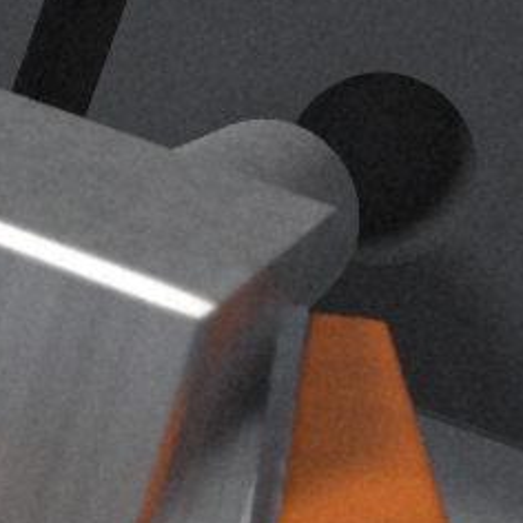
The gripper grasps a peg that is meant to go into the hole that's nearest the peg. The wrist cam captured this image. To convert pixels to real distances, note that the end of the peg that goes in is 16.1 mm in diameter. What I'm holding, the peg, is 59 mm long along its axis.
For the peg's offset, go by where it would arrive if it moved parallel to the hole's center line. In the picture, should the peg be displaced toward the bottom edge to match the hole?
No
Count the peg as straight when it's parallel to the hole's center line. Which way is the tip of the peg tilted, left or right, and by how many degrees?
Right, 13 degrees
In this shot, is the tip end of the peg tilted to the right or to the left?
It's tilted to the right.
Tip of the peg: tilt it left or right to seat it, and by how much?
Left by 13°
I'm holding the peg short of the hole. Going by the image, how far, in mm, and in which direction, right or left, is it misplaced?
10.0 mm, left
